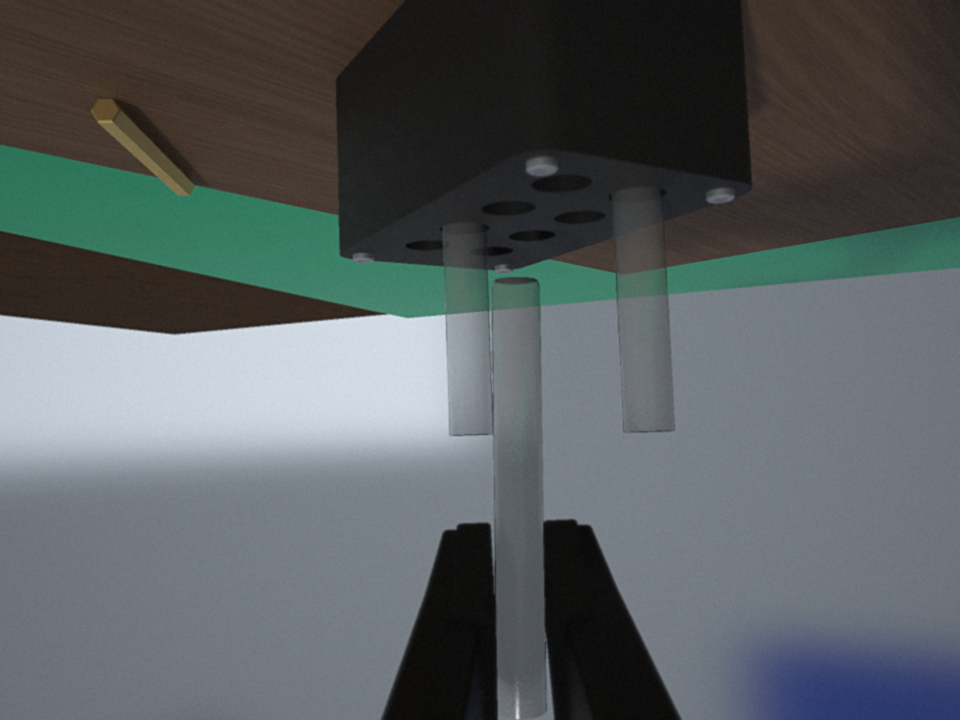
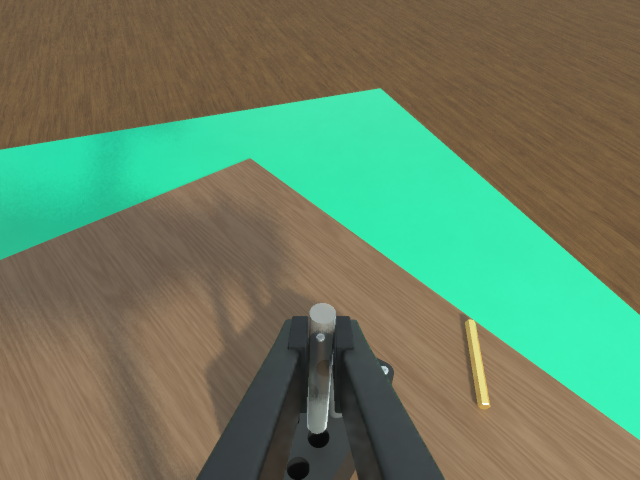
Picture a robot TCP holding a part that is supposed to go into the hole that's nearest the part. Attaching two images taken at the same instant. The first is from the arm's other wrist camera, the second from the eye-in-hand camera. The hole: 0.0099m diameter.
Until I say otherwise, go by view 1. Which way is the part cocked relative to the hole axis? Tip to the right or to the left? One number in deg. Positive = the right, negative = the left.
1

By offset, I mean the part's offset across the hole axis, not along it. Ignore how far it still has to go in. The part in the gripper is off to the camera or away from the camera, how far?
To the camera, 1.1 mm.

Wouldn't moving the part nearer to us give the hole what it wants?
No

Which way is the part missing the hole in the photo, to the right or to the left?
It's missing it to the right.

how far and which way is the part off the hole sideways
0.8 mm right
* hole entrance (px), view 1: x=508, y=208
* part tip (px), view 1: x=515, y=280
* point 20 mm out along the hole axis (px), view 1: x=512, y=318
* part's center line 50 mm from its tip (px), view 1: x=519, y=565
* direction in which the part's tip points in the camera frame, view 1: [-0.01, -1.00, 0.07]
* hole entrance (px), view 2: x=318, y=437
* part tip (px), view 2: x=316, y=424
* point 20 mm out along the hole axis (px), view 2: x=318, y=414
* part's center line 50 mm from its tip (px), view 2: x=320, y=356
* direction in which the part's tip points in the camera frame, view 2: [-0.03, 0.75, 0.66]
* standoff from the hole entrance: 13.4 mm
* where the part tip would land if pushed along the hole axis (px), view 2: x=316, y=439
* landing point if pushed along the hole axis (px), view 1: x=512, y=206

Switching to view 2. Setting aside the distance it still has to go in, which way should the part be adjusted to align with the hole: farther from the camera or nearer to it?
Farther

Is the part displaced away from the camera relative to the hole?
No
